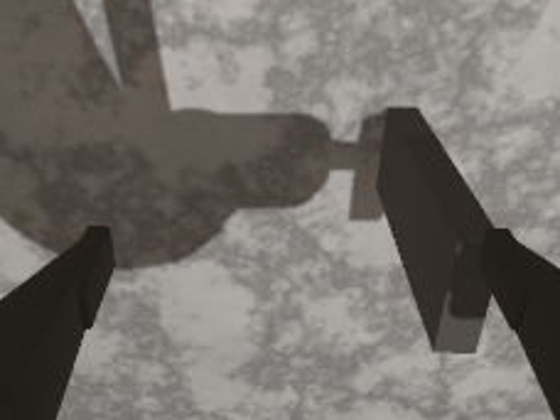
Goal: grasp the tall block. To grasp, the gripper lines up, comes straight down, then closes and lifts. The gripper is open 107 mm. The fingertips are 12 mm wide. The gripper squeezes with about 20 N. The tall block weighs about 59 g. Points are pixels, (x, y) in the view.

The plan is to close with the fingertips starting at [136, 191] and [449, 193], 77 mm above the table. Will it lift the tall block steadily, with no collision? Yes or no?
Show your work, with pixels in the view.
Way in: a finger hits the tall block at [478, 262].
Answer: No
